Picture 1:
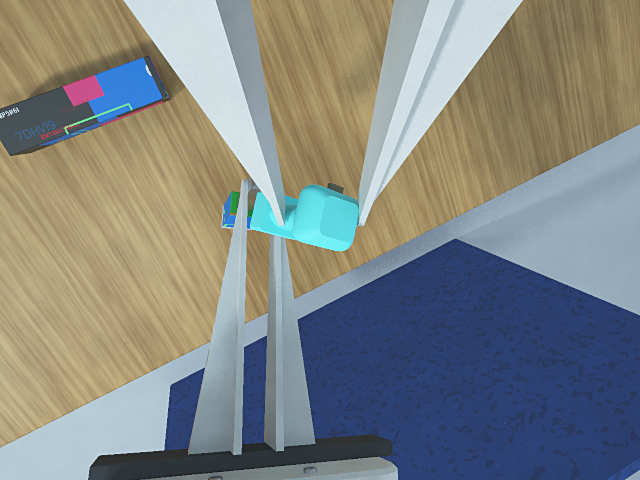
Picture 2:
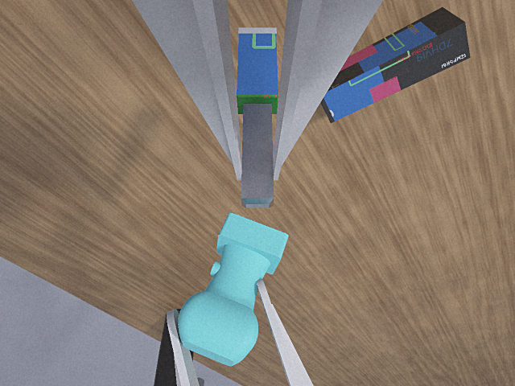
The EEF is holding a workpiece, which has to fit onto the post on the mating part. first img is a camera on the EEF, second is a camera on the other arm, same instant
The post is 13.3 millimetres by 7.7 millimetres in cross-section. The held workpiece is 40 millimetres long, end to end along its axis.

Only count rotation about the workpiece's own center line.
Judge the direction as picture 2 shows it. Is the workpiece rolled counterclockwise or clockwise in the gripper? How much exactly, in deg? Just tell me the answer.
clockwise, 15°
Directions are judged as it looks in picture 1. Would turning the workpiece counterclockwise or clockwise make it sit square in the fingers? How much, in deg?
counterclockwise, 15°
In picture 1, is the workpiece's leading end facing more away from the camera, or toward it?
away
